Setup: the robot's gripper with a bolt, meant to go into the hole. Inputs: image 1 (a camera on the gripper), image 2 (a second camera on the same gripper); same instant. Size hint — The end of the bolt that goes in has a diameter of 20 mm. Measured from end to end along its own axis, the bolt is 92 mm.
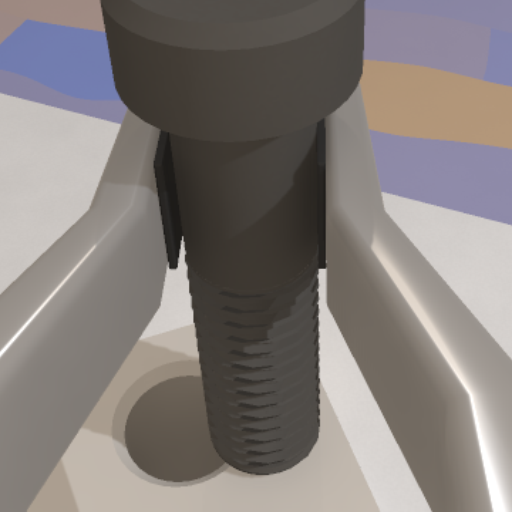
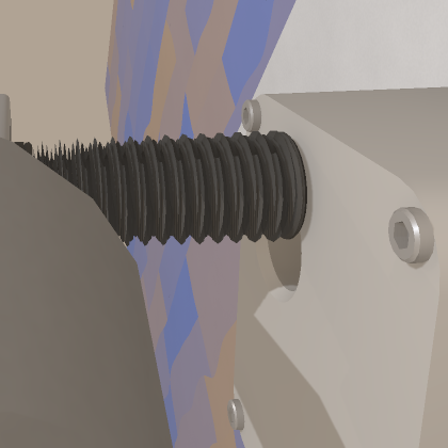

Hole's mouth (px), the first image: (183, 419)
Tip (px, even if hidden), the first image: (264, 425)
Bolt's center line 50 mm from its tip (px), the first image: (250, 222)
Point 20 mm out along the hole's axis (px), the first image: (173, 349)
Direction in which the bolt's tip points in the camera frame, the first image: [0.02, 0.80, 0.60]
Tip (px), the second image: (286, 184)
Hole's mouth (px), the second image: (275, 235)
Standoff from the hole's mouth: 1.2 mm
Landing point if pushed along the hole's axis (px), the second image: (293, 184)
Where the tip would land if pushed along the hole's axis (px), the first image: (264, 429)

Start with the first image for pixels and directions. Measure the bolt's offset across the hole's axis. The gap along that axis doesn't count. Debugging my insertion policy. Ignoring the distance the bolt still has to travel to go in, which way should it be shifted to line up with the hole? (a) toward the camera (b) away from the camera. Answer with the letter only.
b

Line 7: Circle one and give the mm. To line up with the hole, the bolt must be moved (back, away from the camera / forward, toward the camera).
Back, away from the camera, 4.2 mm

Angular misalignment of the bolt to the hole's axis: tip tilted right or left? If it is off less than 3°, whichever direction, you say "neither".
neither

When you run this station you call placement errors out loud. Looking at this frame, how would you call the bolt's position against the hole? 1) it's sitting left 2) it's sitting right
2

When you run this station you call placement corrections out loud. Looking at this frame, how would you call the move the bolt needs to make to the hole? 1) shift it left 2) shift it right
1

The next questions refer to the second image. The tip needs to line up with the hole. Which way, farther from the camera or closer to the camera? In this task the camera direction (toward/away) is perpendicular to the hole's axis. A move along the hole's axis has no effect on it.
Farther

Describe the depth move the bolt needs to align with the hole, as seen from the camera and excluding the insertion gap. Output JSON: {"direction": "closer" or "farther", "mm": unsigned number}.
{"direction": "farther", "mm": 11.5}

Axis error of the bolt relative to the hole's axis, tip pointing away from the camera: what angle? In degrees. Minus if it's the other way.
-1
